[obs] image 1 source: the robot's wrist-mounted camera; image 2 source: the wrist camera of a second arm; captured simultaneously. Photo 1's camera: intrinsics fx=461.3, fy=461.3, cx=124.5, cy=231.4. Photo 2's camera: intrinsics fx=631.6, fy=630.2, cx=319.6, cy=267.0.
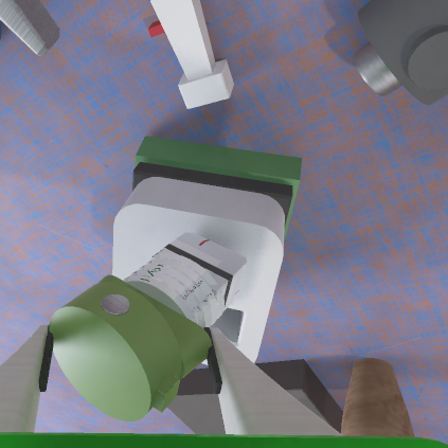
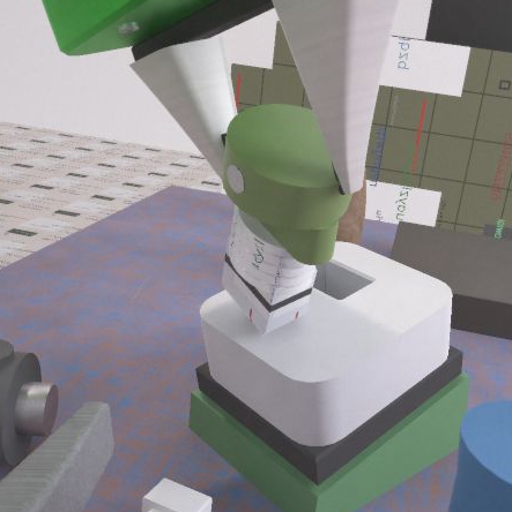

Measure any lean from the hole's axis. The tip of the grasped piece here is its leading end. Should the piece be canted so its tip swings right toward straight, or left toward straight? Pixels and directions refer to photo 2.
Right
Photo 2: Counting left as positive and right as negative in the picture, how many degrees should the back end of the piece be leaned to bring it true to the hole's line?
13°
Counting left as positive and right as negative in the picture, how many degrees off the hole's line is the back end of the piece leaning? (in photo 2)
-13°
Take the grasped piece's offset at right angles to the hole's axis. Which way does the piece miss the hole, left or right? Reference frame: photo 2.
left
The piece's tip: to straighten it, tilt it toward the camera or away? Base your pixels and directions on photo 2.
Toward, by 17°.
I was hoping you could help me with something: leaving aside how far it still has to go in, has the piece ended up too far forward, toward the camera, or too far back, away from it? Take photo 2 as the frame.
forward
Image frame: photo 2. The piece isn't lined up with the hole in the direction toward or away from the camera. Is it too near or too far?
Too near
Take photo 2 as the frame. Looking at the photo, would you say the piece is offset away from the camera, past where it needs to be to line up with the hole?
No
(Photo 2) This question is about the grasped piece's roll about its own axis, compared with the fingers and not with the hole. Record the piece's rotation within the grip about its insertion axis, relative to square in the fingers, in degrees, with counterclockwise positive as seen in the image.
-4°
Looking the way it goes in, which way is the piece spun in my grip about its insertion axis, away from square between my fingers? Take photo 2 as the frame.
Clockwise
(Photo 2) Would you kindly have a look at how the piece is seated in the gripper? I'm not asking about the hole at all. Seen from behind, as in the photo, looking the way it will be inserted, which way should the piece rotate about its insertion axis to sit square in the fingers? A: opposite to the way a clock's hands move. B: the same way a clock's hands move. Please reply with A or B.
A
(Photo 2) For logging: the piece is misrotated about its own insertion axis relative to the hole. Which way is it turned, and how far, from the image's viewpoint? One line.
clockwise 3 degrees
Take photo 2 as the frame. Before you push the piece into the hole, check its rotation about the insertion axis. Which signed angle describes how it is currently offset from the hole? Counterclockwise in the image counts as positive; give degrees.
-3°
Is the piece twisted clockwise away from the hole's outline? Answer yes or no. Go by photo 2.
Yes
